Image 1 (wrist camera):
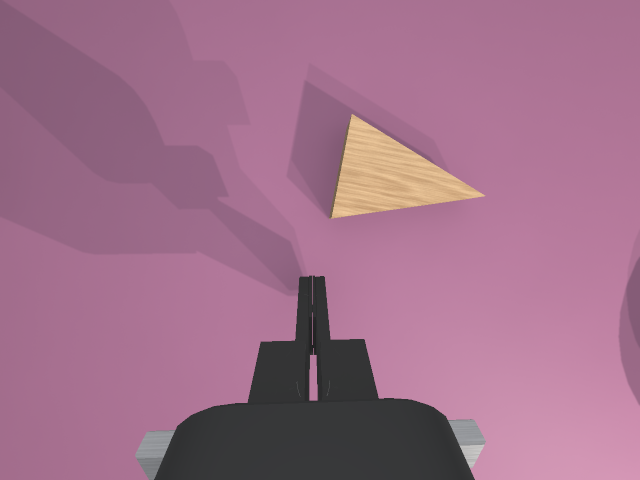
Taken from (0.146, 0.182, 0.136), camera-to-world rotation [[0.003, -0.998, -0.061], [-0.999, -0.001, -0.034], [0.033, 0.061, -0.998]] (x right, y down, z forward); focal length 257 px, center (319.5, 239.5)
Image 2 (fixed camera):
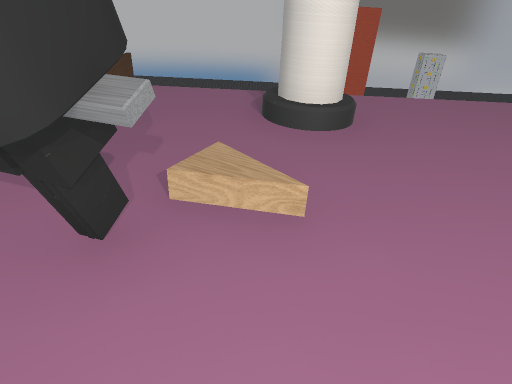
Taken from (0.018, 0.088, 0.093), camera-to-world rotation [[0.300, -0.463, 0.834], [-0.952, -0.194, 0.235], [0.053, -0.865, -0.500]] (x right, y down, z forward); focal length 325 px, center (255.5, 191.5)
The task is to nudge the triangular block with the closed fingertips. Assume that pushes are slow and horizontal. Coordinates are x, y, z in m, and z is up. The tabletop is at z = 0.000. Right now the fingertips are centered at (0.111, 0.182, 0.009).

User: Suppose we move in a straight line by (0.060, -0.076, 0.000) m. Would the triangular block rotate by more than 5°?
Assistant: Yes.

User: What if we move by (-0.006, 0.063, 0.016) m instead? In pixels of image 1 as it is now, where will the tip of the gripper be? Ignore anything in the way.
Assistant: (165, 317)

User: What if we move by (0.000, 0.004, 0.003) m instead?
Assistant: (303, 294)
